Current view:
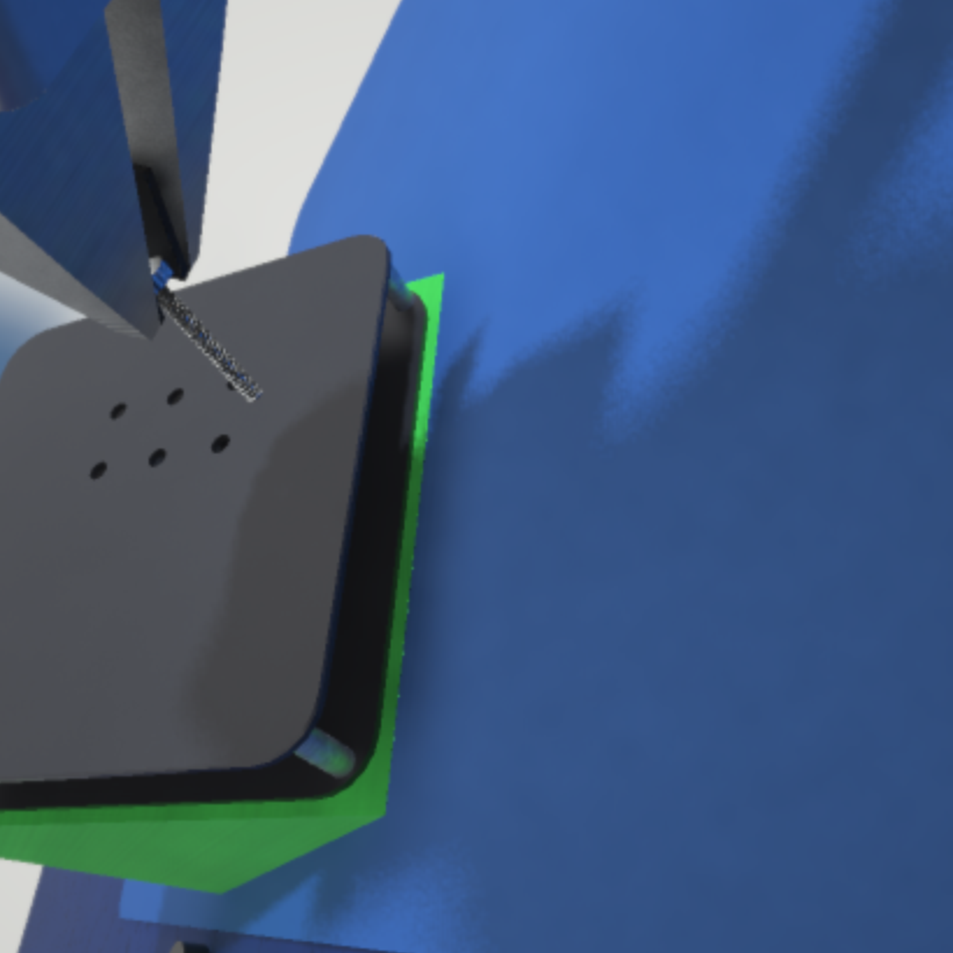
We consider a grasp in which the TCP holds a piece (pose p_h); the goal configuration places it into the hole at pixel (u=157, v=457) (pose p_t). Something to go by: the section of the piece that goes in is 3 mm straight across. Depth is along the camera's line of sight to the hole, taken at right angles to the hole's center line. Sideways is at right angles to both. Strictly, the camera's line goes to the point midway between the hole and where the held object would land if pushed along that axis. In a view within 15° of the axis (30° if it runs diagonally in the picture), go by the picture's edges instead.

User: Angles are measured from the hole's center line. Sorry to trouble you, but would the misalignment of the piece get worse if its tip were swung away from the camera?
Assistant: No
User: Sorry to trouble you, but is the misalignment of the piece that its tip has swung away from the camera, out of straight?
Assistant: No
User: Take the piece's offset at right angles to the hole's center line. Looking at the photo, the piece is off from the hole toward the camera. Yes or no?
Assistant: Yes
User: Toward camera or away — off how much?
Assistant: 33.3 mm toward the camera.
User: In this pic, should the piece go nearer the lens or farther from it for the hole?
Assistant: Farther
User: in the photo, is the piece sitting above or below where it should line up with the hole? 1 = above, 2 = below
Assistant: 1
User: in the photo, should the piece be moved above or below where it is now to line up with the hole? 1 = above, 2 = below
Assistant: 2
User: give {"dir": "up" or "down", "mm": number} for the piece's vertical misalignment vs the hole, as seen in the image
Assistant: {"dir": "up", "mm": 20.1}
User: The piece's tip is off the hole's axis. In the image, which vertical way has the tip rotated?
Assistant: Down
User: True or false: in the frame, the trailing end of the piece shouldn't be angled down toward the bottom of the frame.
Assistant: False
